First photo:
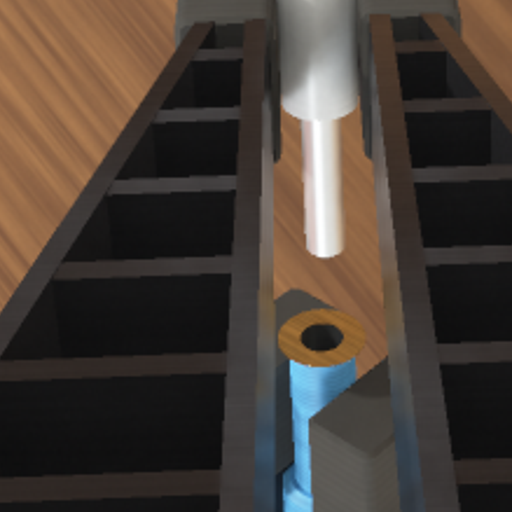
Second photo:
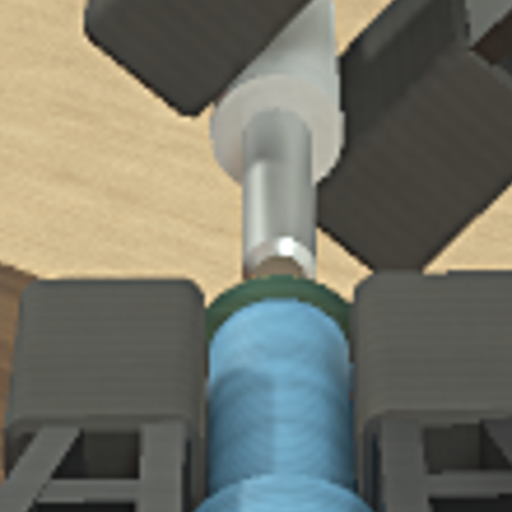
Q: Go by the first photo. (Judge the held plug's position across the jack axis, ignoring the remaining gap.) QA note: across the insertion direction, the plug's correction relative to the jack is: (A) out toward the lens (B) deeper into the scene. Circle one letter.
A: A
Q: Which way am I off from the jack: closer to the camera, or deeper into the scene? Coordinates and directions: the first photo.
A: Deeper into the scene.
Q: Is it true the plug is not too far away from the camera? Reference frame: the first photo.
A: No
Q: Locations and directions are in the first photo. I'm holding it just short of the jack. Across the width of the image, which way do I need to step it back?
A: To the left.
